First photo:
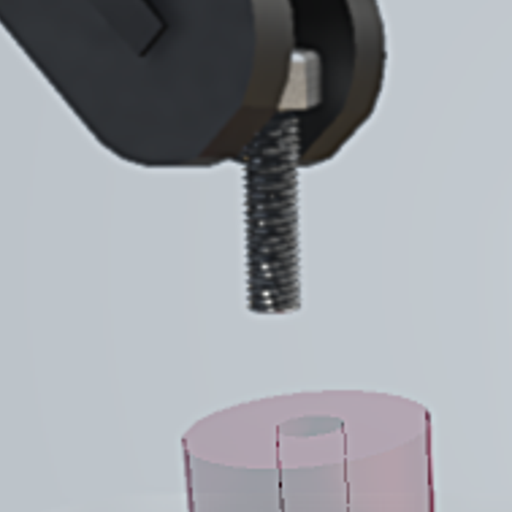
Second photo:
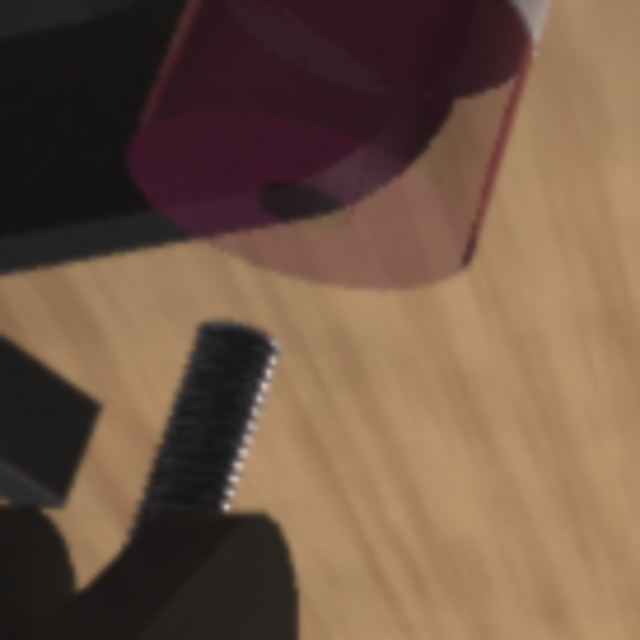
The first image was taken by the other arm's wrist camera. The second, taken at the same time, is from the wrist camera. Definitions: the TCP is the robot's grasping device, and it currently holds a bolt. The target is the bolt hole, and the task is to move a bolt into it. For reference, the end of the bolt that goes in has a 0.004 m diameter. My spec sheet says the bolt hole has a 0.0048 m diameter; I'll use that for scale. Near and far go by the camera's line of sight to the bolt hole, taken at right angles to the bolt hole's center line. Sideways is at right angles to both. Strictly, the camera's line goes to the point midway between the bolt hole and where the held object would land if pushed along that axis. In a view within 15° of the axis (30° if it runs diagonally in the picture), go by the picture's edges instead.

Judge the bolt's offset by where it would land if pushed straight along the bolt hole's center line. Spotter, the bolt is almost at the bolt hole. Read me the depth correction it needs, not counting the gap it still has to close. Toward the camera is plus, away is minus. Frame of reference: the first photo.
+2 mm
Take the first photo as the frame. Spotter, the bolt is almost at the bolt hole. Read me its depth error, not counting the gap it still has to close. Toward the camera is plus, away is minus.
-2 mm
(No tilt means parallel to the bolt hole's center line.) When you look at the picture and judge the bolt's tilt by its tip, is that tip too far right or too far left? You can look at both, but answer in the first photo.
The tip is too far left.
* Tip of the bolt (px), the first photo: (274, 308)
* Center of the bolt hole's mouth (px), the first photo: (310, 426)
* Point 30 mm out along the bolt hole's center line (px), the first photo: (284, 15)
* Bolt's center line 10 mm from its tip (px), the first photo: (270, 175)
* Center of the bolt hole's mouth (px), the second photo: (303, 206)
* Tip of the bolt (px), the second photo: (240, 336)
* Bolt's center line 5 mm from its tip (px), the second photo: (206, 438)
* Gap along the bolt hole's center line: 9 mm
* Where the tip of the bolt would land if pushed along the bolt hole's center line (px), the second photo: (298, 176)
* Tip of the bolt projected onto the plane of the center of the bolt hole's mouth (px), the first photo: (281, 418)
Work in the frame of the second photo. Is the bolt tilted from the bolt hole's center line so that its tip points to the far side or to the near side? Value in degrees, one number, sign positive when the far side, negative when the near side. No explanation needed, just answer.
-3
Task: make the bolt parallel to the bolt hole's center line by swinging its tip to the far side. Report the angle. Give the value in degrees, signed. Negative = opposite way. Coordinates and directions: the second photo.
3
